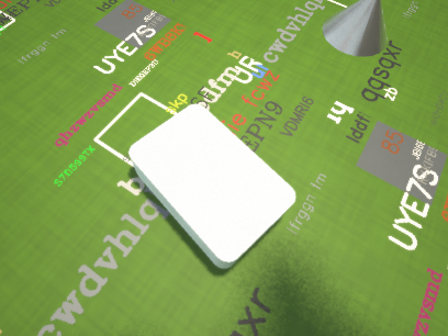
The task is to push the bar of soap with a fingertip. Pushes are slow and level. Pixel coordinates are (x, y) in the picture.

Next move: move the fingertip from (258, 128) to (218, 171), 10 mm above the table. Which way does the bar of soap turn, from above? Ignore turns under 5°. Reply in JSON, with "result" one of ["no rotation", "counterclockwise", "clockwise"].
{"result": "no rotation"}
